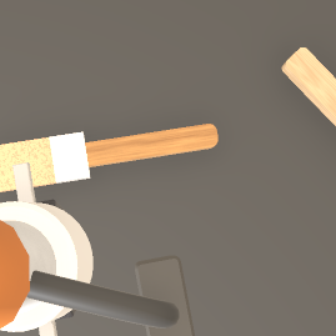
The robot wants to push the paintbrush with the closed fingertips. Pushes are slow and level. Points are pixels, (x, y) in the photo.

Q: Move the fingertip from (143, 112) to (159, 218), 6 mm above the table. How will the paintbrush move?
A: It slides, and turns clockwise by about 45° (seen from above).

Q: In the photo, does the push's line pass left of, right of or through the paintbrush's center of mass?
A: Right of it

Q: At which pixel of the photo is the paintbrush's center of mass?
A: (90, 154)
